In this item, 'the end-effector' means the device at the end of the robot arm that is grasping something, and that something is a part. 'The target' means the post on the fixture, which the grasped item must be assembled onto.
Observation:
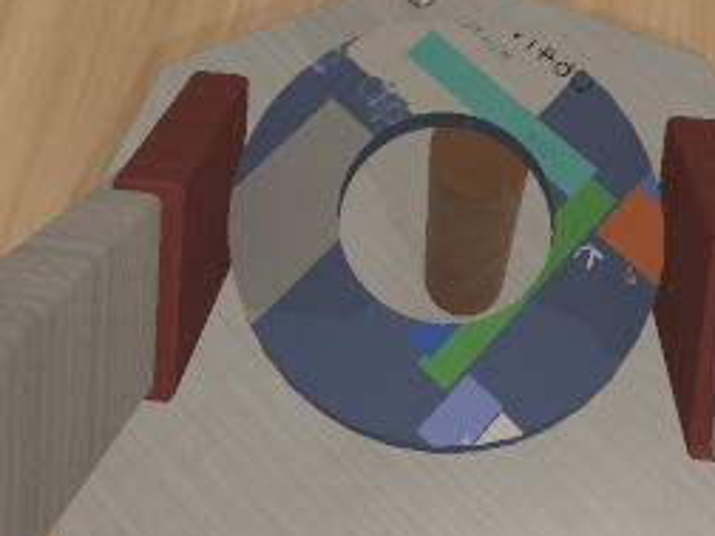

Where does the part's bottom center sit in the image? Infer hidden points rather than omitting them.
x=445, y=226
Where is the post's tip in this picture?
x=480, y=149
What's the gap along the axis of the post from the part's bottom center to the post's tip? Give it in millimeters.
22.6 mm
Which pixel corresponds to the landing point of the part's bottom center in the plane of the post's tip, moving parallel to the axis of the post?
x=440, y=280
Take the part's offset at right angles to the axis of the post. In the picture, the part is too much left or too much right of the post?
Too much left
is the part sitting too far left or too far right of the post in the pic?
too far left
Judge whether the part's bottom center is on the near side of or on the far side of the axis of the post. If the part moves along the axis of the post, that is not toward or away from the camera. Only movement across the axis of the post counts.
Near side
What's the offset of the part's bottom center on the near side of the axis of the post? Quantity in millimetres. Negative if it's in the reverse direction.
19.8
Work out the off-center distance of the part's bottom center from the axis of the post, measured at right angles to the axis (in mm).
20.1
